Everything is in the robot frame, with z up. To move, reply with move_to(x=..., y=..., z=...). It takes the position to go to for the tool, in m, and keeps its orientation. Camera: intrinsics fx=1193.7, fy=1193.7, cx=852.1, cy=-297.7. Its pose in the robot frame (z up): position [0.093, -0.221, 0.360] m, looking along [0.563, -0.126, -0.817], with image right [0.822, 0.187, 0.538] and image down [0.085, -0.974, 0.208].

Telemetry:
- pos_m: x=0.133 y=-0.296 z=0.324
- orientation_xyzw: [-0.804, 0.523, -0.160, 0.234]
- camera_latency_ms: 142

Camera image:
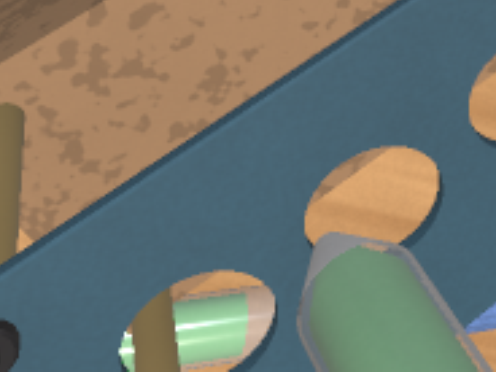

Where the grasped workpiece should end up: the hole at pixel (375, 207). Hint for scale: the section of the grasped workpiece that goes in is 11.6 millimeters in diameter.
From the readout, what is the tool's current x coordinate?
0.133
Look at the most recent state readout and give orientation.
[-0.804, 0.523, -0.160, 0.234]
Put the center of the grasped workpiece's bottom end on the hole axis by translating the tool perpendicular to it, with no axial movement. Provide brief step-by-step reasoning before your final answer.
Now at x=0.133 y=-0.296 z=0.324
Move by x=0.008 y=-0.005 z=0.000
x: 0.133 + 0.008 = 0.141
y: -0.296 - 0.005 = -0.301
z: 0.324 + 0.000 = 0.324
Final answer: move_to(x=0.141, y=-0.301, z=0.324)
